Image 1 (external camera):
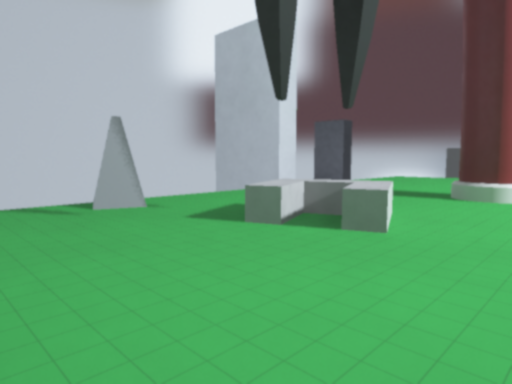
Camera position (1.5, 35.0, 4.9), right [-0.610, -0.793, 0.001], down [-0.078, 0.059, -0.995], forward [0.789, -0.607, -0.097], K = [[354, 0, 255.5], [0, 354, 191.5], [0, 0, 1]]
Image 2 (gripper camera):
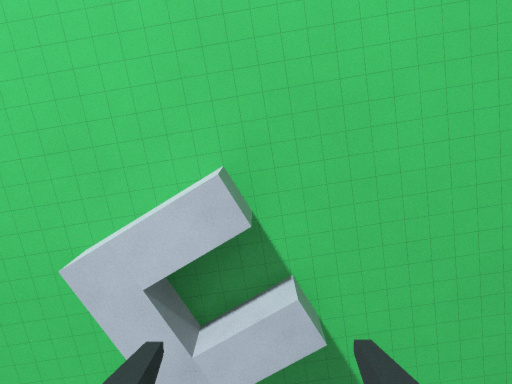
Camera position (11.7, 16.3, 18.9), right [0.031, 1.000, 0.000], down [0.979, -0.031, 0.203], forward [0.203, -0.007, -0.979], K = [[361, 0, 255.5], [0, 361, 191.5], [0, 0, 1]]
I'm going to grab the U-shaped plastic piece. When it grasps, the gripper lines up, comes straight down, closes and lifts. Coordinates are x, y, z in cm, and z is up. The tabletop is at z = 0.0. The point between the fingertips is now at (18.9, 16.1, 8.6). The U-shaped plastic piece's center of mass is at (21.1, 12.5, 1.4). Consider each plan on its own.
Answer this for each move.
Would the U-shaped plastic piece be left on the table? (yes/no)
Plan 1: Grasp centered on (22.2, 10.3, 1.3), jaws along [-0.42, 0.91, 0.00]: no
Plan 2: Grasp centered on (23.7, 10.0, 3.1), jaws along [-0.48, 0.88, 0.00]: yes
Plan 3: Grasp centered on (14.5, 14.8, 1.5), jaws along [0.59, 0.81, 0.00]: yes
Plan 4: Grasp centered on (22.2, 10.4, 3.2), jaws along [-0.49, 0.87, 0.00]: yes
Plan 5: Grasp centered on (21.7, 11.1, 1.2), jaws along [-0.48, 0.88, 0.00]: no
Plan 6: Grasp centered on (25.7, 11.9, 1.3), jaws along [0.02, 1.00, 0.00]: yes
